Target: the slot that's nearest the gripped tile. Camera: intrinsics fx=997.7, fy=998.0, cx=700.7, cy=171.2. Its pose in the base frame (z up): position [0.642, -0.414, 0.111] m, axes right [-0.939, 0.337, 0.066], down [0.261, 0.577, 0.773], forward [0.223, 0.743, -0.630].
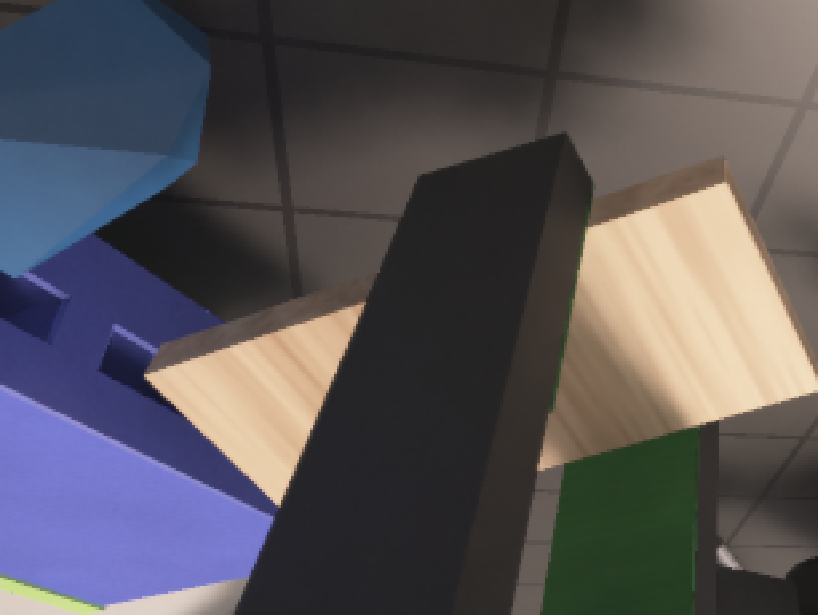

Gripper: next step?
Tilt the gripped tile's tail end 3.2 degrees toward the bottom of the picture, pivoting on its leading end. Turn it 15.3 degrees counterclockwise, as seen from its tail end. Shift the gripped tile 7.1 mm toward the top of the picture and 4.9 mm to the far side. Then guide it straight in.
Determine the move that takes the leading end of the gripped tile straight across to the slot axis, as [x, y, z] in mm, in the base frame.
[0.0, 0.3, -8.6]
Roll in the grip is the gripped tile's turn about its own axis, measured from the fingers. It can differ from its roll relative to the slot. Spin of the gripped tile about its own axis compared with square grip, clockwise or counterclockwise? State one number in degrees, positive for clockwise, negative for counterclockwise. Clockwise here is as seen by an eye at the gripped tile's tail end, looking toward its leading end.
0.0
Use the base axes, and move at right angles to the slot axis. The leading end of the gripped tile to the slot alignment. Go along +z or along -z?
-z
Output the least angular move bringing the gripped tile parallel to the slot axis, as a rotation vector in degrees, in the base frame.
[0, 4, 0]
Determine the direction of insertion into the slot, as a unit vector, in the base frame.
[1.00, 0.00, 0.00]
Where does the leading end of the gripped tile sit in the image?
(238, 446)
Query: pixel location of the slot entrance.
(208, 405)
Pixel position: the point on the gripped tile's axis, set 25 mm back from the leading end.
(385, 400)
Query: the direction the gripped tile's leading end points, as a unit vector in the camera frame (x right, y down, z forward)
[-0.93, 0.31, 0.18]
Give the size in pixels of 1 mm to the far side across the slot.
4.8
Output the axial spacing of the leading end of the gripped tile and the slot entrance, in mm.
8.3
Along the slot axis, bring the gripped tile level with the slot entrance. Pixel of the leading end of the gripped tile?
(192, 457)
